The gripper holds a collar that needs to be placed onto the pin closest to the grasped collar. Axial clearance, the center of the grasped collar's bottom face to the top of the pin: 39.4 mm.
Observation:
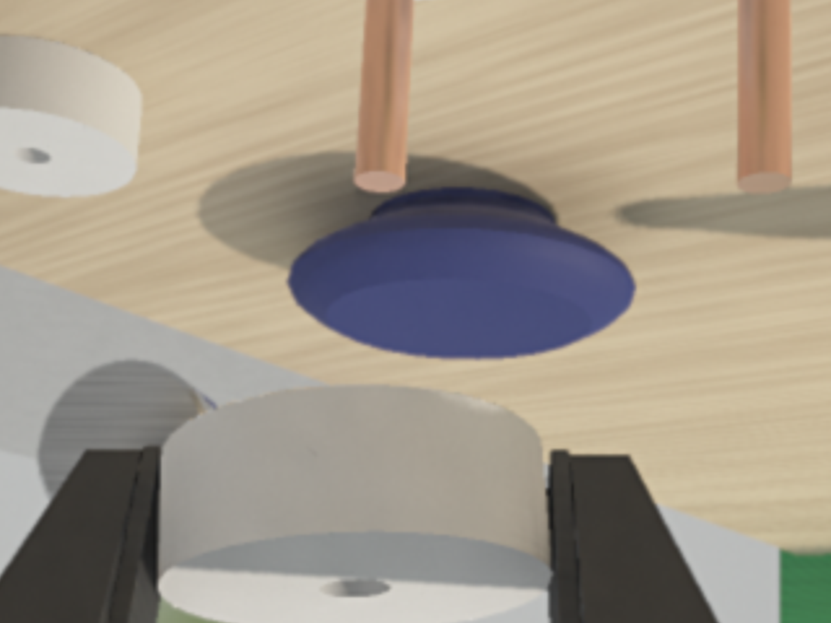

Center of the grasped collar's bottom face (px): [351, 458]
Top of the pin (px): [379, 181]
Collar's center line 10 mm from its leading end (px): [354, 545]
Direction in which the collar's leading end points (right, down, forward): [-0.02, -0.94, 0.33]
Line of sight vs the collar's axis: 70°
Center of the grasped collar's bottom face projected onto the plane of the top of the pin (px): [371, 123]
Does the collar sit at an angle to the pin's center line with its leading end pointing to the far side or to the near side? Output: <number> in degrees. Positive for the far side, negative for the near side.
9
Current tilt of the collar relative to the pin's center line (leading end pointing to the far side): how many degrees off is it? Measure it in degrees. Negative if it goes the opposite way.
9
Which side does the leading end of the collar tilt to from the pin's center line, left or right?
Left
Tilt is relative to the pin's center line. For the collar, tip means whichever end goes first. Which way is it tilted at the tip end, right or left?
left
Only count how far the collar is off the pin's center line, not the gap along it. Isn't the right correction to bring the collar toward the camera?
No
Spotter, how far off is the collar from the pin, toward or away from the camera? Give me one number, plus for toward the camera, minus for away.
+16.3 mm
